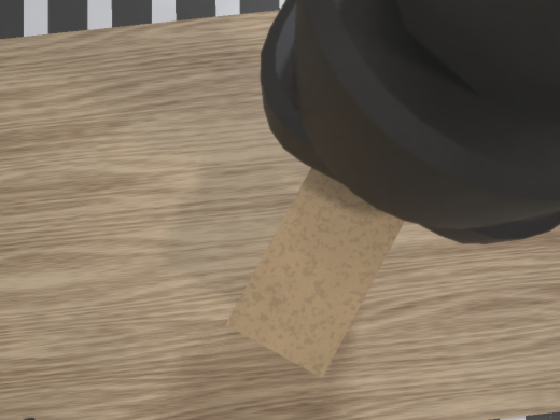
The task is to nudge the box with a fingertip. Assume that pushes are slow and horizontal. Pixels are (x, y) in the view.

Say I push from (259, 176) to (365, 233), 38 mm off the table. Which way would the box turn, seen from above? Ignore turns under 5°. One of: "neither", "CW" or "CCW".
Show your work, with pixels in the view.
In the view, it goes mostly right.
The center of mass is at (310, 270).
The push's line passes above the center of mass.
Pushing right, above the center of mass, turns it clockwise.
Answer: CW
